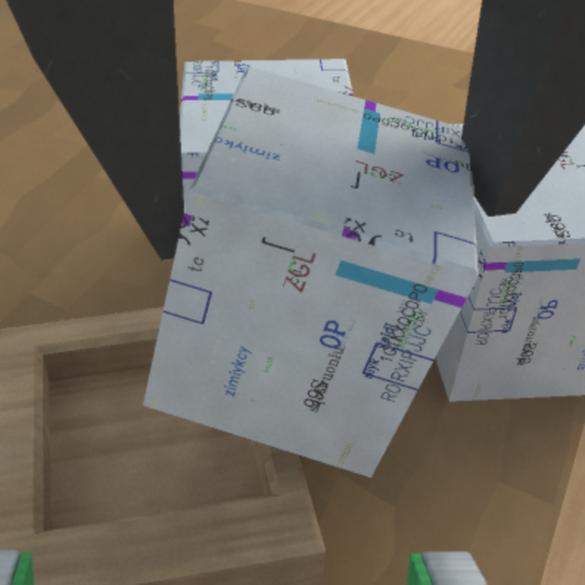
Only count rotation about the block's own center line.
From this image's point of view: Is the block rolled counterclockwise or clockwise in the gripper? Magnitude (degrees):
Clockwise, 22.8 degrees
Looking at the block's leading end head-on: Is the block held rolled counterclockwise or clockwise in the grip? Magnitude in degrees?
Counterclockwise, 22.8 degrees
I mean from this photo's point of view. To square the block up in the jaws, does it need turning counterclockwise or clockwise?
Counterclockwise
